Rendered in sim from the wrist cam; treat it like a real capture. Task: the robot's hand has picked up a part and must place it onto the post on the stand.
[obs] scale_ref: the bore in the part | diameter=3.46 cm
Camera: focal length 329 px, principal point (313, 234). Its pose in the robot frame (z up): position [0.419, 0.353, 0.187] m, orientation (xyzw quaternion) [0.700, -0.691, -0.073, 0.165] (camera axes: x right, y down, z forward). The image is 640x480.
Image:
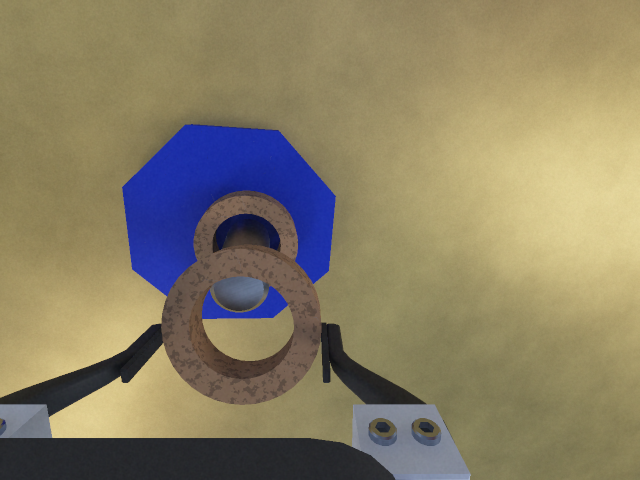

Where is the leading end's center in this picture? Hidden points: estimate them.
(249, 315)
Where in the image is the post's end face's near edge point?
(242, 267)
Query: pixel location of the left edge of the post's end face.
(214, 287)
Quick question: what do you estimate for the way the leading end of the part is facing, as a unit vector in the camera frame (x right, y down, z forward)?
[0.00, -0.08, 1.00]
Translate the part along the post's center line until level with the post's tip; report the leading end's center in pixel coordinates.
(250, 303)
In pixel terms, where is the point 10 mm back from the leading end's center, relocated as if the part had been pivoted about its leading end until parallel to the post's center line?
(247, 332)
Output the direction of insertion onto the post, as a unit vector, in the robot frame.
[0.00, 0.00, -1.00]
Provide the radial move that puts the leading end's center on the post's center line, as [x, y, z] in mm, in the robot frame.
[6.2, 4.0, 0.0]
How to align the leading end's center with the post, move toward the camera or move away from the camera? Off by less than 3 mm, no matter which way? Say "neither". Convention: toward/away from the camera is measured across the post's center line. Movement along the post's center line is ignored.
Toward
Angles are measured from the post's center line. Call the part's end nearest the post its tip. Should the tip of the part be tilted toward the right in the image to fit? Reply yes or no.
no
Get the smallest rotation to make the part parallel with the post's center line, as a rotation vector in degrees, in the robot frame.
[8, -15, 0]
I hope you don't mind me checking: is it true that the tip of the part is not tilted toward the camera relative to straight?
Yes
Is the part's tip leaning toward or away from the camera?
It's leaning away from the camera.
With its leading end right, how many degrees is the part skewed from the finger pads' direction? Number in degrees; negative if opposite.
0
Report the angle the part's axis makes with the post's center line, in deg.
17
